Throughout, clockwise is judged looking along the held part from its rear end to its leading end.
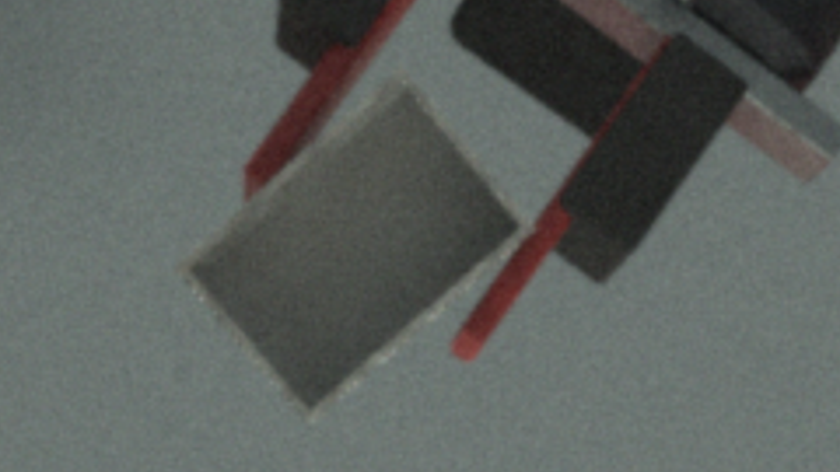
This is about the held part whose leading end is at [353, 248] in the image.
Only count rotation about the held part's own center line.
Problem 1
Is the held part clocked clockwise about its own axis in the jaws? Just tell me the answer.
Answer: no
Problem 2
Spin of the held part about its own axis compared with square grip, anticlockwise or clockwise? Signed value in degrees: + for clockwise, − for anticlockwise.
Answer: -14
